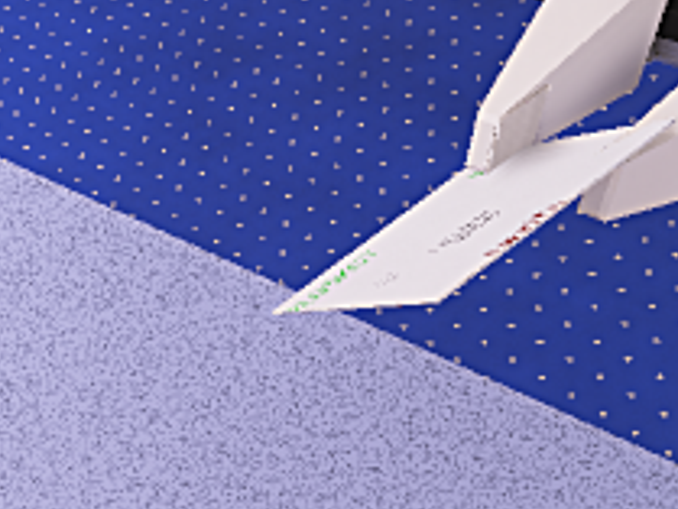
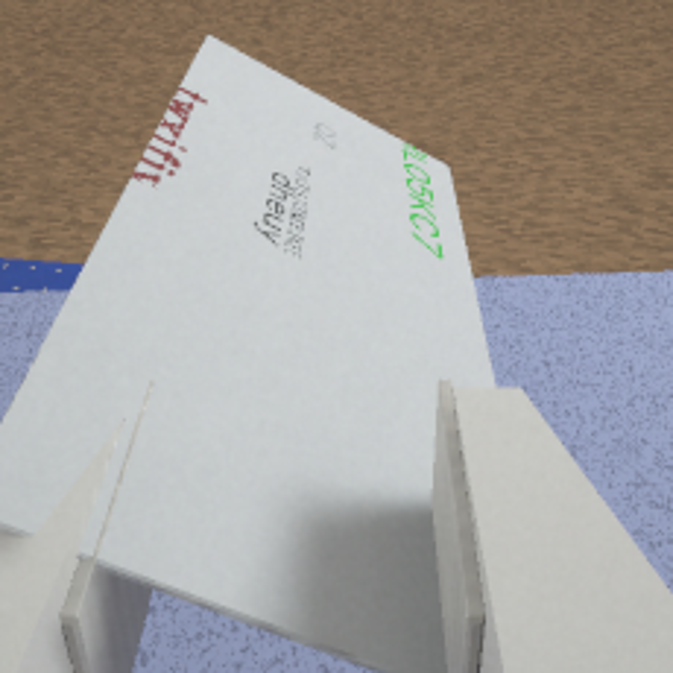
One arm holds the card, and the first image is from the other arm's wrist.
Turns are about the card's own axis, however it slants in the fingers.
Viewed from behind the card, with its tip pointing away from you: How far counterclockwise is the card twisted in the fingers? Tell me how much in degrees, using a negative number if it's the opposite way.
-32
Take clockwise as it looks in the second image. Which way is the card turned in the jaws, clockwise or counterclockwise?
clockwise
